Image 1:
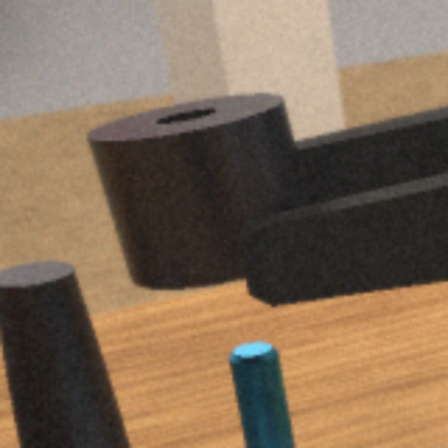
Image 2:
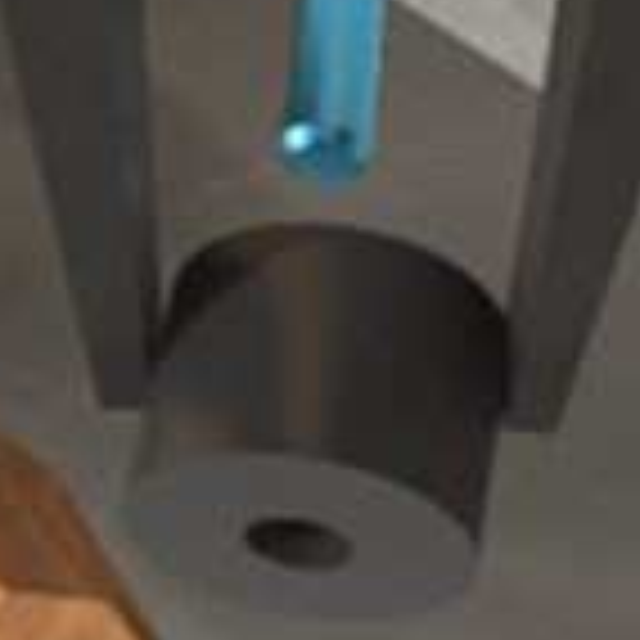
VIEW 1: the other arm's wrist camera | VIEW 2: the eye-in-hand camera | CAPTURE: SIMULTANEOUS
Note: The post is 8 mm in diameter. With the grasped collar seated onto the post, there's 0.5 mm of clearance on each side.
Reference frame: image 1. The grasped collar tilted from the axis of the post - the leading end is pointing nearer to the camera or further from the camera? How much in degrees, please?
2.9° nearer
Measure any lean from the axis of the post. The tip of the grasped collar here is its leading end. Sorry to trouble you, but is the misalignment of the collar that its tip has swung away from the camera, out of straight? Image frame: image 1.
No
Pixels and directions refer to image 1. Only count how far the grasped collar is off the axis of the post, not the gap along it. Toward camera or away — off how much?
3 mm toward the camera.
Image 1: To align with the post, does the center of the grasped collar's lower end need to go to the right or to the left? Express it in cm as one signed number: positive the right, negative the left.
+0.1
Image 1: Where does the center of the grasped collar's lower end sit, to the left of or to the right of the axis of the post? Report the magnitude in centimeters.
0.1 cm left
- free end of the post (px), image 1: (252, 349)
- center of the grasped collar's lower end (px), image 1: (226, 260)
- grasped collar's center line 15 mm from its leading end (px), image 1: (199, 162)
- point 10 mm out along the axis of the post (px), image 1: (241, 289)
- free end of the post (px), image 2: (323, 162)
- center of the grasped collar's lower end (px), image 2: (340, 321)
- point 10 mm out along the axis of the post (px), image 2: (314, 248)
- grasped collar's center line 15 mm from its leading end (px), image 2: (312, 471)
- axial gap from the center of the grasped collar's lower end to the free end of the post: 1.6 cm
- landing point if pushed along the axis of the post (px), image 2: (352, 183)
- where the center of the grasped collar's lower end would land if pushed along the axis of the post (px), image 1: (244, 357)
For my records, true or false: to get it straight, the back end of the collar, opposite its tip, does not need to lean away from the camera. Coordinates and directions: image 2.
True
